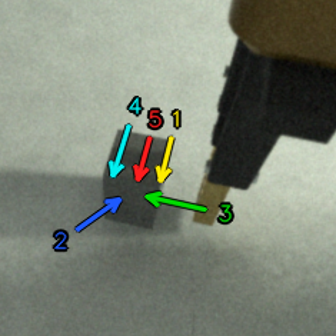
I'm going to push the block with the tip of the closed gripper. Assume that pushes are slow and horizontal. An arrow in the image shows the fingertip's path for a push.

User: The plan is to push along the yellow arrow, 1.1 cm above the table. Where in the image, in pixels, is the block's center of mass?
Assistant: [136, 182]

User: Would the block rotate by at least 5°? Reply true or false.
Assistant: true
